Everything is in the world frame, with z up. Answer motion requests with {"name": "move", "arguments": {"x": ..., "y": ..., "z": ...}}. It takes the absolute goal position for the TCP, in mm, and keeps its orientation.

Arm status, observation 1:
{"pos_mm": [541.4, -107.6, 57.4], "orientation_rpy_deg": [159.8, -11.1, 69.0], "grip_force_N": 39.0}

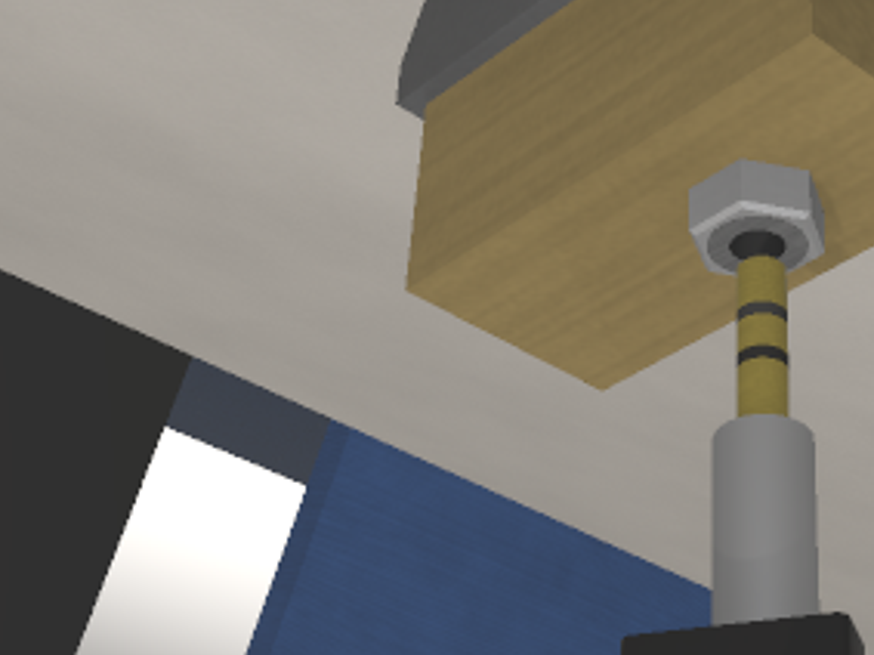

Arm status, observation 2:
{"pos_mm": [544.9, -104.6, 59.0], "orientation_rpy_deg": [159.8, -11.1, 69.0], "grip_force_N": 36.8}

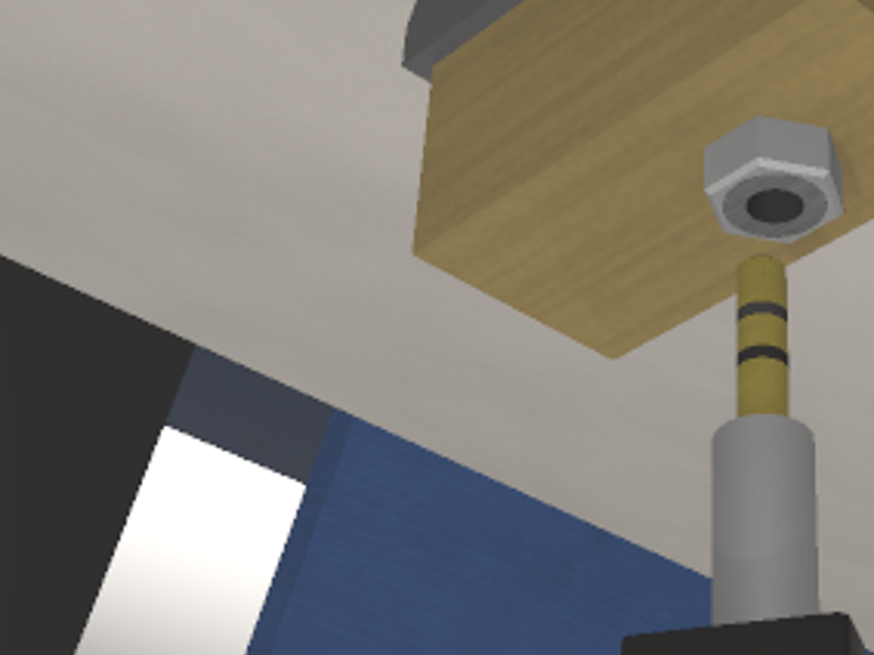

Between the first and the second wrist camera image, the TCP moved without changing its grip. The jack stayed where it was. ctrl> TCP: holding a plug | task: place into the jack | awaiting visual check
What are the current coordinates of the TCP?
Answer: [544.9, -104.6, 59.0]
